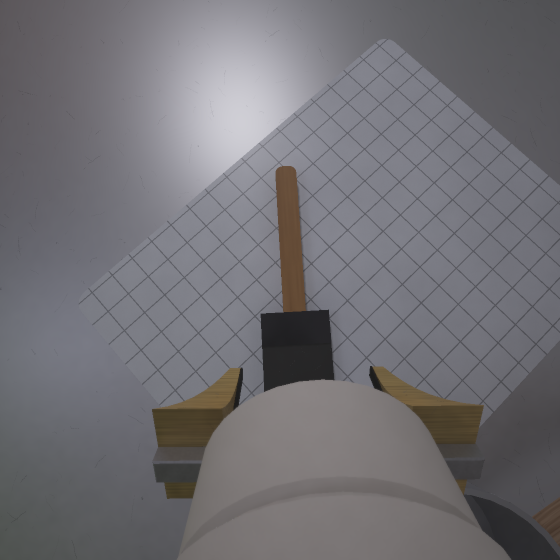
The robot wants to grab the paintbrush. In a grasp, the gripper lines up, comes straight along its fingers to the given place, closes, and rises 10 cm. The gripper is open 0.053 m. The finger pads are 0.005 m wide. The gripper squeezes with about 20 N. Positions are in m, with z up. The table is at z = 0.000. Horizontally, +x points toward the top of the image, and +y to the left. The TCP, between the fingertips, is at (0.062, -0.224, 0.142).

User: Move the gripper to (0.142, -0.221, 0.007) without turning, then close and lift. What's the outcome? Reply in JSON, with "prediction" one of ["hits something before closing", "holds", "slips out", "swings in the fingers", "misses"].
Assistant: {"prediction": "holds"}

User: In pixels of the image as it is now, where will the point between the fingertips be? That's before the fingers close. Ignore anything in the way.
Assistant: (289, 259)

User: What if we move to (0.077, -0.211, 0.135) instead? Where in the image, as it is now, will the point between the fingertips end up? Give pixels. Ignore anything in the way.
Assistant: (274, 336)

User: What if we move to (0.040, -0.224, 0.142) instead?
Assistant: (306, 427)

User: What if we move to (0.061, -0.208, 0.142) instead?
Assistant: (266, 373)

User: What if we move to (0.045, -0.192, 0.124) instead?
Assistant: (234, 407)

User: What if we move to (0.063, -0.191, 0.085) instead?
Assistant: (242, 362)

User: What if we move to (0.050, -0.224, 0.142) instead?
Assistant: (306, 401)

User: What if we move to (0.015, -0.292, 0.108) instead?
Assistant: (441, 465)

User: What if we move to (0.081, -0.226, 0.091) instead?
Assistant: (302, 329)
